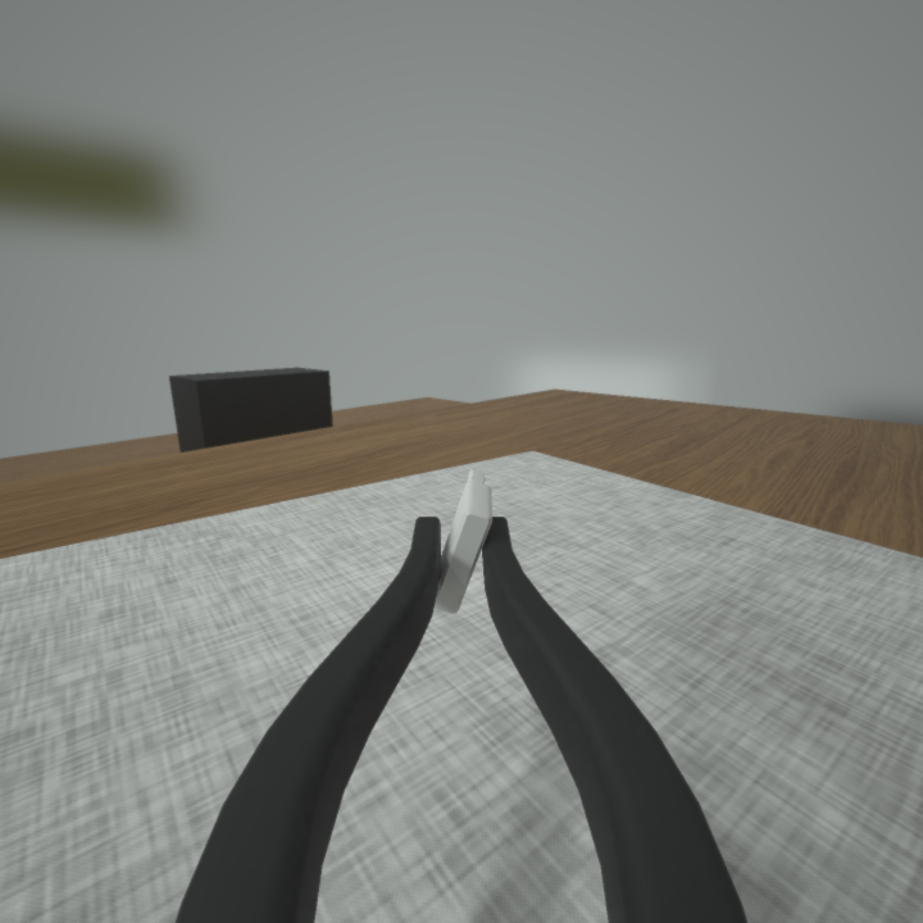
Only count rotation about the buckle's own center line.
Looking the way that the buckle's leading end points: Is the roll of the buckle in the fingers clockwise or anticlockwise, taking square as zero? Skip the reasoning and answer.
Clockwise

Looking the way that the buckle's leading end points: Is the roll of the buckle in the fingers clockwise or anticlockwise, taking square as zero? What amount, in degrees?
Clockwise, 18°

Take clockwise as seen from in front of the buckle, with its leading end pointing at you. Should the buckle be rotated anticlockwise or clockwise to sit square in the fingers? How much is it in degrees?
Clockwise, 18°
